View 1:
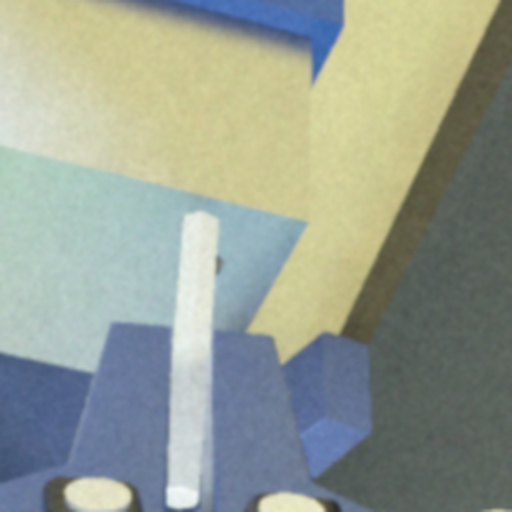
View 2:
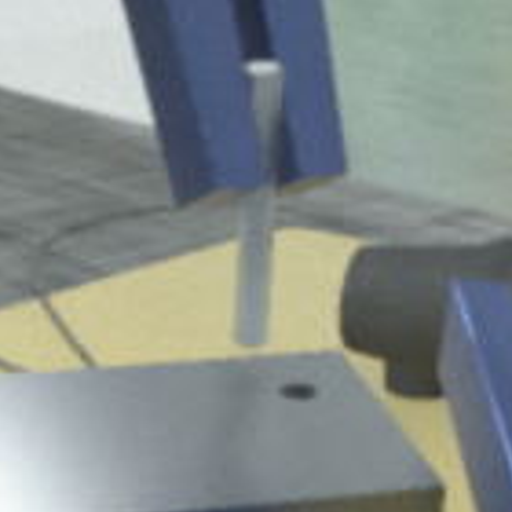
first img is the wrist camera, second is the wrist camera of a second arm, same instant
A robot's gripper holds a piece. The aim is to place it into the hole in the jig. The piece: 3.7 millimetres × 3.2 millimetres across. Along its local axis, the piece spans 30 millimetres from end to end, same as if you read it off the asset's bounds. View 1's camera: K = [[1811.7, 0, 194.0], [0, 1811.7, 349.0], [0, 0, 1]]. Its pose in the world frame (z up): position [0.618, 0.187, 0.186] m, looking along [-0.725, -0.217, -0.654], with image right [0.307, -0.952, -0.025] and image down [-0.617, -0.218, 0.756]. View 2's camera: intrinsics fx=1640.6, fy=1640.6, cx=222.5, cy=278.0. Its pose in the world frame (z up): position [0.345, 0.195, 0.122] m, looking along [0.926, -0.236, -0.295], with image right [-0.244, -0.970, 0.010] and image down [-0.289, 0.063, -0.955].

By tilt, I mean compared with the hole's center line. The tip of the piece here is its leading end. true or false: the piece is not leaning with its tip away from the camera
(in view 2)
false
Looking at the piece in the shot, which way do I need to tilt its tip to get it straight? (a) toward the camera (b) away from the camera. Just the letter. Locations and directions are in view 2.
a
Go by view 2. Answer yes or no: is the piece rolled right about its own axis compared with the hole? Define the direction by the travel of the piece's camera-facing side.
Yes
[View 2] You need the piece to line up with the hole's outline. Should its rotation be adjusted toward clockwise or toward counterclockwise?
It should be adjusted toward clockwise.
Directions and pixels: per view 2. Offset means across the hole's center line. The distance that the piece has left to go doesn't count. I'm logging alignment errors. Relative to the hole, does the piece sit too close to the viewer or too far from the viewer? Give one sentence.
It sits too far from the viewer.
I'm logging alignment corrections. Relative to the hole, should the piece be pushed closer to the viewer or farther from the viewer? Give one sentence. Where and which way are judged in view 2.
It should be pushed closer to the viewer.
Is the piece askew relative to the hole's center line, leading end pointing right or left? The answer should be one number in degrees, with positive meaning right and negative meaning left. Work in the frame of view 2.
-1
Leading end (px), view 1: (201, 221)
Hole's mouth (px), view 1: (204, 263)
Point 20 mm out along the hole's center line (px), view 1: (195, 430)
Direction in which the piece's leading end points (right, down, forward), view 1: [0.06, -0.83, 0.56]
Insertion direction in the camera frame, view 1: [0.05, -0.80, 0.60]
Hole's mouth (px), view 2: (298, 391)
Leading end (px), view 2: (250, 342)
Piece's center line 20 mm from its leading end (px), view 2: (259, 163)
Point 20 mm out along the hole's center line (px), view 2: (307, 203)
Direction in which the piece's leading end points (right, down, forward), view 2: [-0.04, 0.91, 0.41]
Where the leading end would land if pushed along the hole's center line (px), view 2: (249, 361)
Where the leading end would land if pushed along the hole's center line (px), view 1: (201, 205)
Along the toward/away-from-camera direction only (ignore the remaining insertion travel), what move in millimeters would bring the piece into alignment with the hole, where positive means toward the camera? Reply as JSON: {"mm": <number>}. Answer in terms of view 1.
{"mm": -9}
